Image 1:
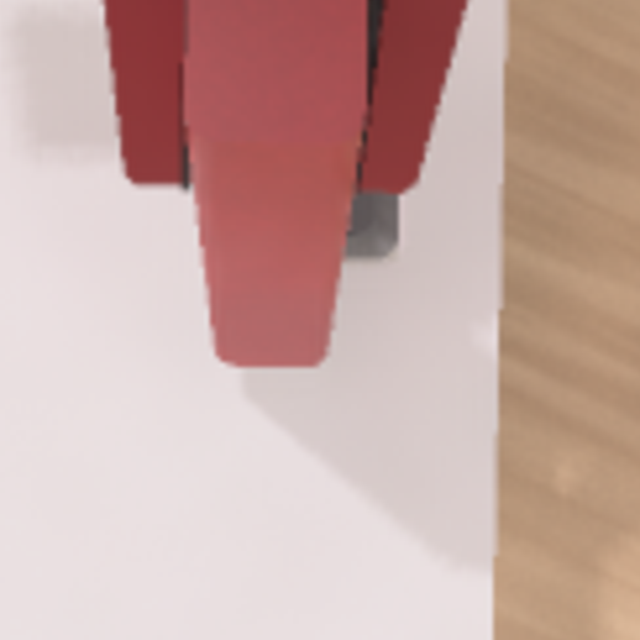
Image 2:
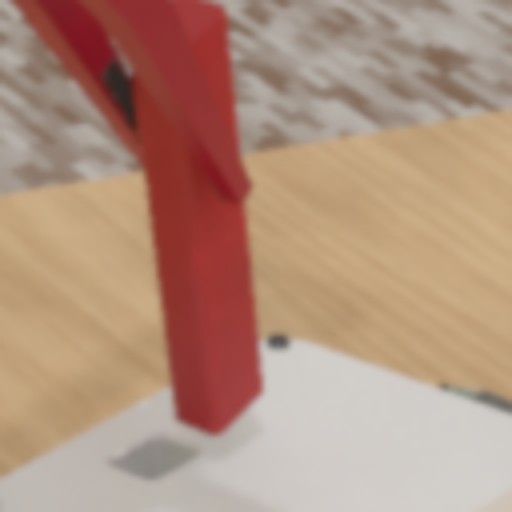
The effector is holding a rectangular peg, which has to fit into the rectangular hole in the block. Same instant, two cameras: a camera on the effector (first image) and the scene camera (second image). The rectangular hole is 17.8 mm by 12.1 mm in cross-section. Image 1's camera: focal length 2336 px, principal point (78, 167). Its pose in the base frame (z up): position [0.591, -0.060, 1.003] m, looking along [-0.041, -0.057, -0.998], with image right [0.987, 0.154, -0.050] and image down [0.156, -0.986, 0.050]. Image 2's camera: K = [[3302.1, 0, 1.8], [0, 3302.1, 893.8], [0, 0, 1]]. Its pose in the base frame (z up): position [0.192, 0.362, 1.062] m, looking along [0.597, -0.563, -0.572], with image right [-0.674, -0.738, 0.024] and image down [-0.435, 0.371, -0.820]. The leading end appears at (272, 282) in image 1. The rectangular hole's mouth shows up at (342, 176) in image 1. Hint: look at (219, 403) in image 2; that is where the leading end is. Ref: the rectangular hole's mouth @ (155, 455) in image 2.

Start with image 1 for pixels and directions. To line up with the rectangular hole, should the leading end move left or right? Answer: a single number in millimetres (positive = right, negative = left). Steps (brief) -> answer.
Leading end at (272, 282), rectangular hole at (342, 176)
Gap along the axis ≈ 10.2 mm
Pushed straight in, it lands at (269, 273)
Its miss has a component of 73.2 px left
Scale that way ≈ 9.39 px/mm
Offset = 73.2 / 9.39 = 7.8 mm
Answer: +7.8
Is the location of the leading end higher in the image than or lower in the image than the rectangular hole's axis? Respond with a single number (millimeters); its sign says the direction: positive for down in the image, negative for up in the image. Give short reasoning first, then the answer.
Leading end at (272, 282), rectangular hole at (342, 176)
Gap along the axis ≈ 10.2 mm
Pushed straight in, it lands at (269, 273)
Its miss has a component of 97.5 px down in the image
Scale that way ≈ 9.33 px/mm
Offset = 97.5 / 9.33 = 10.5 mm
Answer: +10.5
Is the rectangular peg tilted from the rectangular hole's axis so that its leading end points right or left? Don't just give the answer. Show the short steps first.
Leading end at (272, 282)
50 mm back along its center line: (274, 164)
If it were straight, that would be at (292, 343)
The difference has a component of 18.2 px left
At about 12.28 px/mm, that's 18.2 / 12.28 = 1.5 mm
Its rear end leans asin(1.5 / 50) = 2° that way, so its leading end points right
Answer: Right
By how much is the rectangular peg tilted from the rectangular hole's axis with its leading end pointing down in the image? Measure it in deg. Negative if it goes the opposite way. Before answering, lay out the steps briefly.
Leading end at (272, 282)
50 mm back along its center line: (274, 164)
If it were straight, that would be at (292, 343)
The difference has a component of 176.6 px up in the image
At about 12.2 px/mm, that's 176.6 / 12.2 = 14.5 mm
Its rear end leans asin(14.5 / 50) = 17° that way, so its leading end points down in the image
Answer: +17
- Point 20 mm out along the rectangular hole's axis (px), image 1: (355, 186)
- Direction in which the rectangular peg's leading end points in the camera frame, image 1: [0.08, 0.24, 0.97]
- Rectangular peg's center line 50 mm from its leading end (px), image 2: (197, 204)
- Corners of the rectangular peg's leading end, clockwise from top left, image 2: (170, 419), (222, 369), (268, 388), (216, 439)
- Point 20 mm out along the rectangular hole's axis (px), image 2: (160, 365)
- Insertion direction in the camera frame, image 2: [-0.02, 0.82, 0.57]
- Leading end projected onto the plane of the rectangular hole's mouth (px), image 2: (216, 449)
